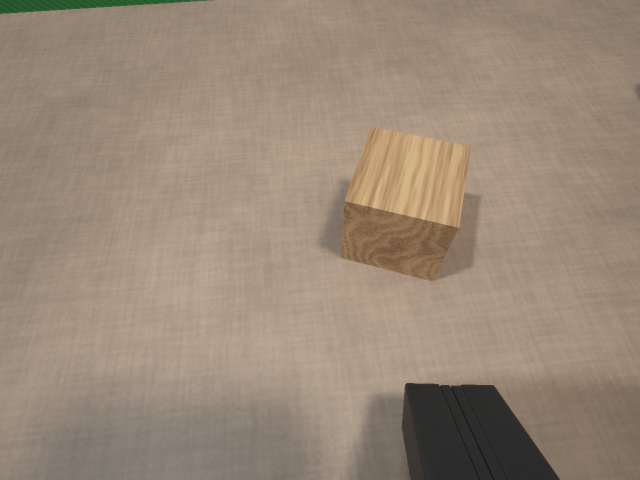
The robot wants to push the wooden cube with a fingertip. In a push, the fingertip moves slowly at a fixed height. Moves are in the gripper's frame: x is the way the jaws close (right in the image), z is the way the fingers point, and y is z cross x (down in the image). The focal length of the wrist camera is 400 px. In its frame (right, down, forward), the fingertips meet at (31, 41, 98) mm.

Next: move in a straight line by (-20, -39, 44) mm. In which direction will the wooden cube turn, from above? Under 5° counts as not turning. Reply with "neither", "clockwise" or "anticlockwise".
clockwise

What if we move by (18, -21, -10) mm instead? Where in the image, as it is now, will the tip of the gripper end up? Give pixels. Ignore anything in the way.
(561, 356)
